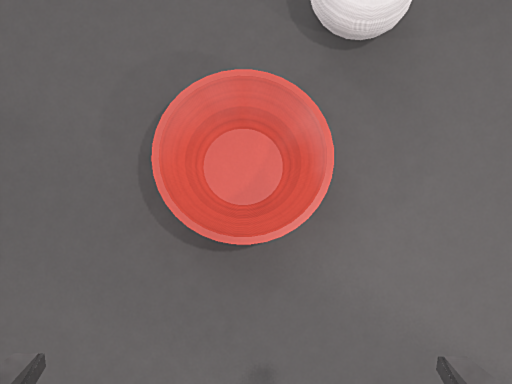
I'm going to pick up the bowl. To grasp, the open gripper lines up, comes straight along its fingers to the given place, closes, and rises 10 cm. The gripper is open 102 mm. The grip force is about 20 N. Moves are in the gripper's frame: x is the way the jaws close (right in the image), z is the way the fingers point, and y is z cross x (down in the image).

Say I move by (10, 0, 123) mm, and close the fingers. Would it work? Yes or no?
No

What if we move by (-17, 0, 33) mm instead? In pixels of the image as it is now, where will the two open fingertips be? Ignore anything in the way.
(30, 297) and (350, 300)

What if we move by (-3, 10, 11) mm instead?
(53, 364) and (409, 366)

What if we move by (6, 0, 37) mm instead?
(106, 291) and (416, 294)

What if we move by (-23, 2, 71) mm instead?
(55, 252) and (316, 255)

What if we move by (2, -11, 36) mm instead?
(90, 262) and (407, 265)

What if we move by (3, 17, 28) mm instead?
(91, 351) and (408, 354)
